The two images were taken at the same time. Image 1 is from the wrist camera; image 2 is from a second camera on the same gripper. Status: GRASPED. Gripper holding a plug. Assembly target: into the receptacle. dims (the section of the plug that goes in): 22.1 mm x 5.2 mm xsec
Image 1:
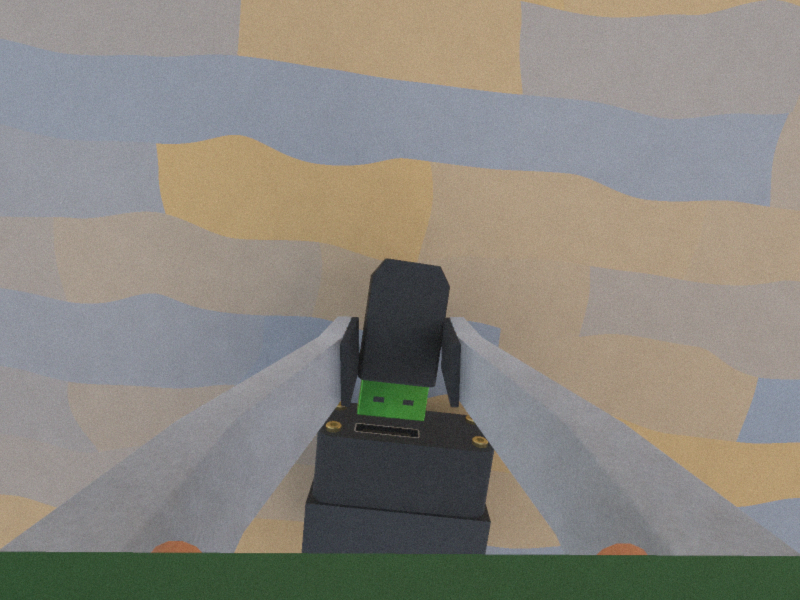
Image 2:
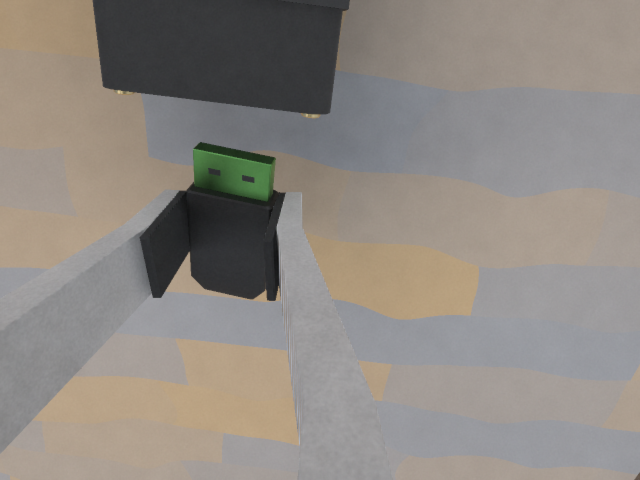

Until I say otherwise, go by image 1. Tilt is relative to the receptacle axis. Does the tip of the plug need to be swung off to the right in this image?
Yes.

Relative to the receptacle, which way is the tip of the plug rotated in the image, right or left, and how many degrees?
Left, 2 degrees

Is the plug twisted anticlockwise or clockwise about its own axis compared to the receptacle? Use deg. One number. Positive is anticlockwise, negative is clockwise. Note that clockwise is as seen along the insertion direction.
7

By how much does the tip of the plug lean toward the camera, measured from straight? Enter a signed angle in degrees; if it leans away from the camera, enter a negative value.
9°

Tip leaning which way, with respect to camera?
Toward the camera.

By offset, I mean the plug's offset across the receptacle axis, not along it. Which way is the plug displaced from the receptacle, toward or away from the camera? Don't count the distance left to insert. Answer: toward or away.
toward

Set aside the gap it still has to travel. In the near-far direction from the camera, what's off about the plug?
It's too near the camera.

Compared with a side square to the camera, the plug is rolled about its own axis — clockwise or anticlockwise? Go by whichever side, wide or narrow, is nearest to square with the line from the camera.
anticlockwise

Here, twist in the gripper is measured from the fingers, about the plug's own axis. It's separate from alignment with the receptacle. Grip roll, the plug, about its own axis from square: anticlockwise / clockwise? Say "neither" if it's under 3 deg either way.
anticlockwise
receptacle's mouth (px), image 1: (387, 430)
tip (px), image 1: (390, 415)
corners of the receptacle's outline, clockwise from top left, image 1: (356, 423), (417, 430), (418, 437), (355, 431)
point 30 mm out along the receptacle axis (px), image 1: (396, 351)
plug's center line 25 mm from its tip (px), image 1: (401, 341)
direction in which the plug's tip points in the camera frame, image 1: [-0.14, 0.99, 0.04]
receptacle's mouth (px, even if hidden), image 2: (245, 99)
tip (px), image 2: (234, 153)
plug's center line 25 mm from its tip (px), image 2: (233, 226)
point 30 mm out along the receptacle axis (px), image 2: (242, 196)
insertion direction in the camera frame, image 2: [0.11, -0.88, -0.47]
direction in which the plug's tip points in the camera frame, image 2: [0.14, -0.79, -0.60]
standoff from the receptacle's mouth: 1.20 cm
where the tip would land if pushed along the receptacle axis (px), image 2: (235, 108)
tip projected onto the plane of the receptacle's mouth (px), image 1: (386, 448)

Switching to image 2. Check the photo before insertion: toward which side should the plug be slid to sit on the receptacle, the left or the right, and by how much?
The right, 2.5 mm

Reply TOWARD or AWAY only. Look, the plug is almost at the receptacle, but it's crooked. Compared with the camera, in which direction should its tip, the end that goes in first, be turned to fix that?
AWAY

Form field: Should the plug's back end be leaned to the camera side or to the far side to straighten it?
The back end should be leaned 9° to the camera side.

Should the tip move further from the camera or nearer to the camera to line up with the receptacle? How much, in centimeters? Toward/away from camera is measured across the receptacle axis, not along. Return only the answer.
1.24 cm further

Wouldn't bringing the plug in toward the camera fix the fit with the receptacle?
No
